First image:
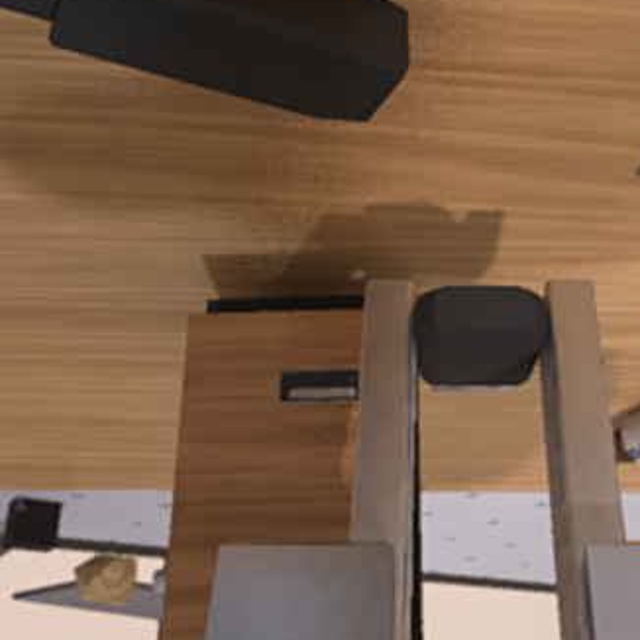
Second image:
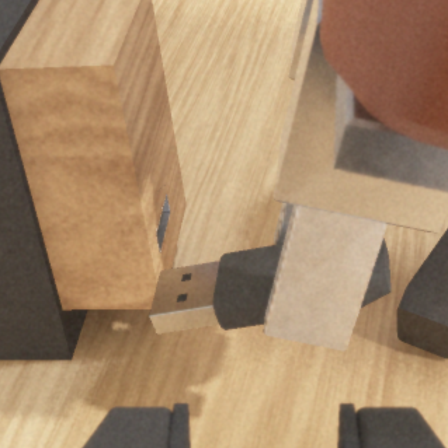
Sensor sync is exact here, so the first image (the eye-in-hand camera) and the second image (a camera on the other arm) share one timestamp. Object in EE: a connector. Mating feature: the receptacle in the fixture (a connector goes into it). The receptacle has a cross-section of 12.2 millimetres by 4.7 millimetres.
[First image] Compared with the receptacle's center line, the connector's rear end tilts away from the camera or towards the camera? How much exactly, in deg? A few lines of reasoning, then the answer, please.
If it were straight, the connector would be seen about 21° from end-on
It's seen about 10° from end-on
Its rear end leans 21 - 10 = 11° towards the camera, so its tip points away from the camera
Answer: Towards, 11°
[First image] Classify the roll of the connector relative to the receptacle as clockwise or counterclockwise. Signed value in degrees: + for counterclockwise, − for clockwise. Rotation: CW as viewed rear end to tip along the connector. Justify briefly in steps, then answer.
Across its tip, its midline runs from (432, 376) to (515, 376)
Matched to the receptacle, that would run from (432, 378) to (515, 375)
So it's rolled about 2° clockwise
Answer: -2
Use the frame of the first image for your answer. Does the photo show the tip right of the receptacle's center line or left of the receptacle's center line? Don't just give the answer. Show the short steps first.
Tip at (473, 376), receptacle at (321, 385)
Gap along the axis ≈ 2.9 mm
Pushed straight in, it lands at (473, 383)
Its miss has a component of 150.5 px right
Scale that way ≈ 6.82 px/mm
Offset = 150.5 / 6.82 = 22.1 mm
Answer: Right
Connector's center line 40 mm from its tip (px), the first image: (481, 311)
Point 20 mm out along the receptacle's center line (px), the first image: (305, 331)
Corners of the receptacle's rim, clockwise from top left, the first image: (280, 371), (363, 369), (363, 399), (279, 401)
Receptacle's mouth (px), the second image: (163, 222)
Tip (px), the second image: (158, 301)
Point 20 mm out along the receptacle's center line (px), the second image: (263, 221)
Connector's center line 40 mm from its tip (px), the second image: (378, 266)
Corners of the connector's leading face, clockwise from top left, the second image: (159, 269), (167, 288), (156, 335), (148, 316)
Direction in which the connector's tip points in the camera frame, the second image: [-0.96, 0.20, 0.20]
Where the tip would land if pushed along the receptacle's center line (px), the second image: (142, 301)
